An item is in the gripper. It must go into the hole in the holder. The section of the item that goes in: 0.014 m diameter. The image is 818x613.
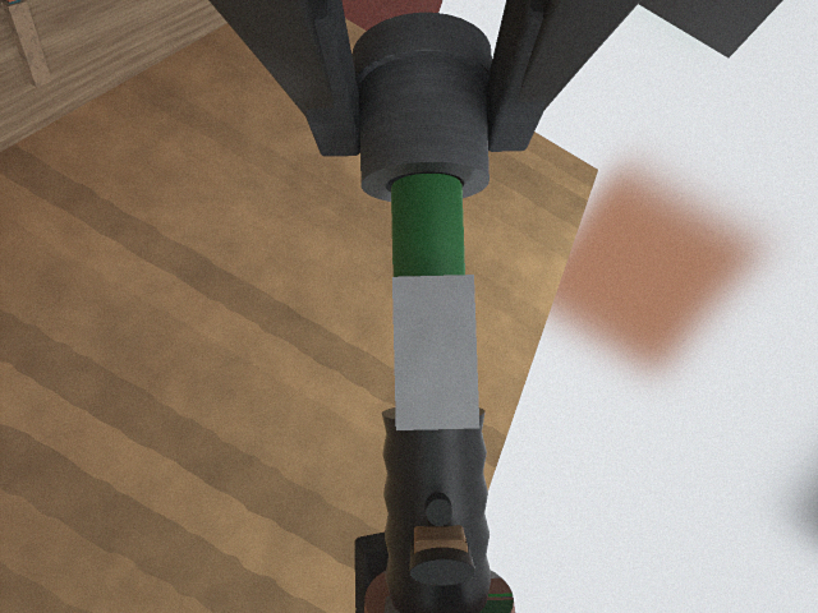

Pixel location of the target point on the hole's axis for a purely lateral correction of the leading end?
(425, 201)
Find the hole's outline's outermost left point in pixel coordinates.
(388, 187)
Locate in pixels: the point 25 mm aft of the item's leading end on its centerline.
(430, 312)
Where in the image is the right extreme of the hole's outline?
(461, 184)
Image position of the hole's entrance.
(424, 185)
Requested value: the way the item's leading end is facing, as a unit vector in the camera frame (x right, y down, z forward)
[-0.03, -1.00, 0.06]
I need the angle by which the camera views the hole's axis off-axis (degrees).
72
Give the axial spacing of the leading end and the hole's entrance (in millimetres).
3
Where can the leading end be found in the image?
(426, 185)
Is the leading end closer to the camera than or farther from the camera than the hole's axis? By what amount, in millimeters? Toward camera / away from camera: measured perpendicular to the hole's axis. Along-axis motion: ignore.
11 mm closer
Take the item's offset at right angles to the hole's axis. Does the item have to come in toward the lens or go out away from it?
out
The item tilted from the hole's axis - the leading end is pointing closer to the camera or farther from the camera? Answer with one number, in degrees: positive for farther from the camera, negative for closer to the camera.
0
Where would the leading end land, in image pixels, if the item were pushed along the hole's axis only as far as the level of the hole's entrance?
(425, 168)
